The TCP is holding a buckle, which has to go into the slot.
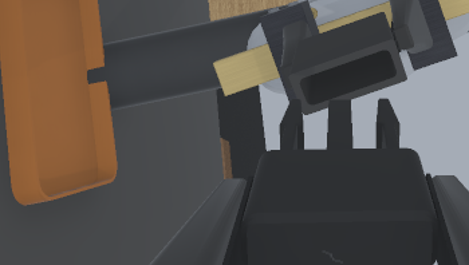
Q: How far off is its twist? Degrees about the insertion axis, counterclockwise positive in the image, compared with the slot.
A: -20
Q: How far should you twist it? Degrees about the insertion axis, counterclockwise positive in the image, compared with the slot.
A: +20
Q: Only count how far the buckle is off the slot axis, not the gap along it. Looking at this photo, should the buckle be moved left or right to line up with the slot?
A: It should be moved right.
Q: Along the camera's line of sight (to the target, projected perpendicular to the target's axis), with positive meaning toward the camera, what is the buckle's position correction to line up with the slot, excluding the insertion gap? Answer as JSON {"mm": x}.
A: {"mm": -1.2}
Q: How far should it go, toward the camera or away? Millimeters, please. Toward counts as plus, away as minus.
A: -1.2 mm
